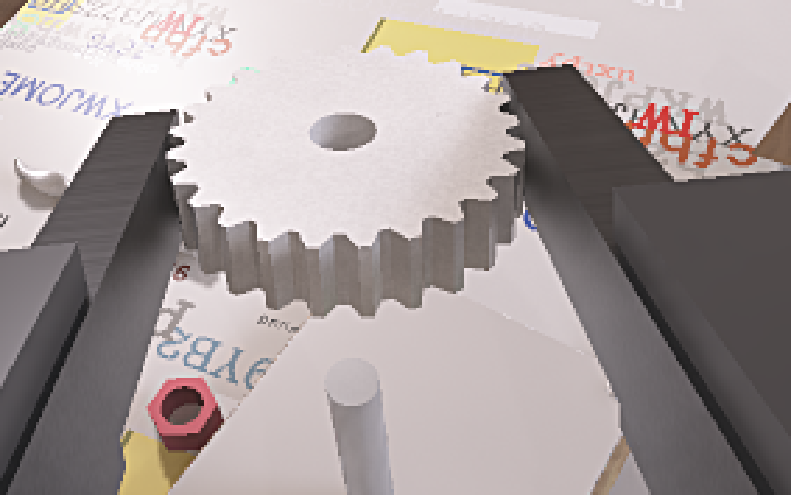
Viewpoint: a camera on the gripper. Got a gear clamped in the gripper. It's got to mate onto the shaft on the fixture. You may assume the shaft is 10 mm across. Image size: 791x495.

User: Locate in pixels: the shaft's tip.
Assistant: (352,381)
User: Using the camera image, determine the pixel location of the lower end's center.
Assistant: (347,197)
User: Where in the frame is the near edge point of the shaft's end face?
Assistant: (355,405)
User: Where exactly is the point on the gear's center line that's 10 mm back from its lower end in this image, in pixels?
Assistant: (343,144)
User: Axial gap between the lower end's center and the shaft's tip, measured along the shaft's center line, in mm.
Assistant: 42.8 mm
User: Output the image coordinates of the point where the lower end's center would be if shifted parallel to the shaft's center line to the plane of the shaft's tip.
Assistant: (368,350)
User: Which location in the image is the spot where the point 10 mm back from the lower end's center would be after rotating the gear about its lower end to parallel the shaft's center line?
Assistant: (341,152)
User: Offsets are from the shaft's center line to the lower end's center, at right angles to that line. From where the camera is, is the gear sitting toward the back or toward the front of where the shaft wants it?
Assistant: back
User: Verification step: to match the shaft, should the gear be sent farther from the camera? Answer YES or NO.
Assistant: NO
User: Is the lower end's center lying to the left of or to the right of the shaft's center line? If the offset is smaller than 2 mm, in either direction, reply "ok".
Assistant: Right
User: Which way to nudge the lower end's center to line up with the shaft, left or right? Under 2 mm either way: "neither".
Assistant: Left
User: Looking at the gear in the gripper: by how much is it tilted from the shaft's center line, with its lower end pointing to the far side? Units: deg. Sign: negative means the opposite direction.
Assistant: -10
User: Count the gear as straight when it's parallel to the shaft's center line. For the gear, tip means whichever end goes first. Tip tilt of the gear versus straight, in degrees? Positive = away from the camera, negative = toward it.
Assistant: -10°
